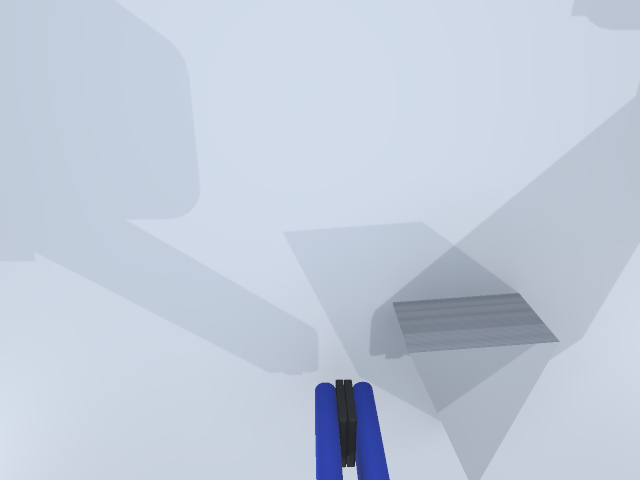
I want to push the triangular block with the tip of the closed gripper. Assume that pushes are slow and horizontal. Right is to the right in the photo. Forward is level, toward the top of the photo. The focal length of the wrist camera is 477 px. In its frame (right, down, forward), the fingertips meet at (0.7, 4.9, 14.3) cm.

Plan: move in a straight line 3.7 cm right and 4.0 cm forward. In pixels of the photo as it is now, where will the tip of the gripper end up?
(483, 280)

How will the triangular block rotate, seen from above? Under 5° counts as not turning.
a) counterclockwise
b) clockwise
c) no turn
b

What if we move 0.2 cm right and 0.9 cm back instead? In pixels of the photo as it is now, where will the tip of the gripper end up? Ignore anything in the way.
(347, 424)
